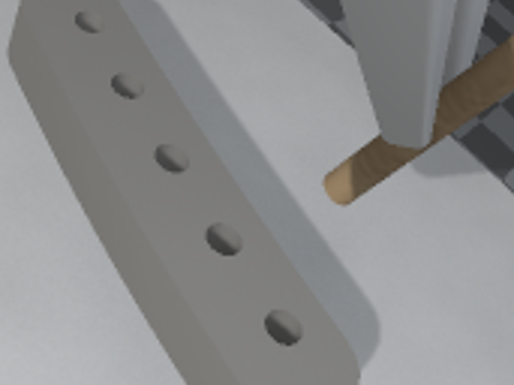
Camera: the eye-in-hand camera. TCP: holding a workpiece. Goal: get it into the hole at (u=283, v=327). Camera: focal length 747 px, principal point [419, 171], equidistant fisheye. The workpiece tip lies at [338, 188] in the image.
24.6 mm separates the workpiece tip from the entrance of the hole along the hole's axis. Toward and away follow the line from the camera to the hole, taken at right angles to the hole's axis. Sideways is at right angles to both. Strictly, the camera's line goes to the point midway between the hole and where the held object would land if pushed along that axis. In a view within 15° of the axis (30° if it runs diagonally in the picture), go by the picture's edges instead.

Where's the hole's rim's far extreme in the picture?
[293, 314]
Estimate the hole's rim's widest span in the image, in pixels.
41 px
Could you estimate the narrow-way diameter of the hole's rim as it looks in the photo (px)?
31 px
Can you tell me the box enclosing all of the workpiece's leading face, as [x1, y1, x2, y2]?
[323, 172, 352, 205]
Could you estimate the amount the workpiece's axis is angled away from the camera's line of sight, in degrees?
49°
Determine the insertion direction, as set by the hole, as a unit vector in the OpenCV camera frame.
[-0.53, 0.63, 0.57]
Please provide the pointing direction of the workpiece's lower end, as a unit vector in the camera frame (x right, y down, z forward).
[-0.68, 0.46, 0.57]
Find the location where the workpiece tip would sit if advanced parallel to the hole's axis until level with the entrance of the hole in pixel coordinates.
[268, 281]
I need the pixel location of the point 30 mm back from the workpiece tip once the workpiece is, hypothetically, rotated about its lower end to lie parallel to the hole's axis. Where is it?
[457, 33]
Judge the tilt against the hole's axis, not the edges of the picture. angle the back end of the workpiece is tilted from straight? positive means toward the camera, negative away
+2°
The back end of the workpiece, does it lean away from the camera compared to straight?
No
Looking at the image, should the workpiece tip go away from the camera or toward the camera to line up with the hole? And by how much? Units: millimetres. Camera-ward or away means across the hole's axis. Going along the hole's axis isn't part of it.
Toward, 5.6 mm
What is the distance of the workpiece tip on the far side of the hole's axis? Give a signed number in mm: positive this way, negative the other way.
5.6
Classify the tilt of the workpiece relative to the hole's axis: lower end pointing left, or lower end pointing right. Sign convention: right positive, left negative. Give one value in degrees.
-13
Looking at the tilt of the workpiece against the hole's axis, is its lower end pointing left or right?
Left
